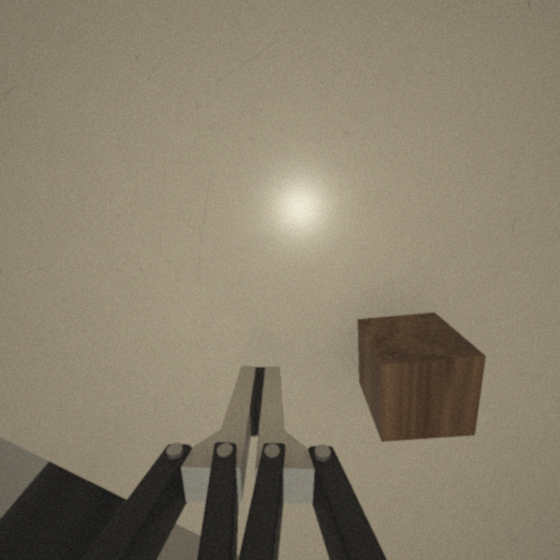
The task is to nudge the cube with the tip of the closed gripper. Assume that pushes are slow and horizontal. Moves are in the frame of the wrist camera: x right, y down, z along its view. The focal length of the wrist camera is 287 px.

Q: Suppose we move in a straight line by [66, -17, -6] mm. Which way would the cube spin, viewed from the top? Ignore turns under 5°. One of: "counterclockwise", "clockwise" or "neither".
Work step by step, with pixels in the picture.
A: The push goes from [260, 379] to [409, 346].
In the picture, it goes mostly right.
The center of mass is at [410, 371]. Projected to the push's height, it's at [407, 367].
The push's line passes above the center of mass.
Pushing right, above the center of mass, turns it clockwise.
Answer: clockwise
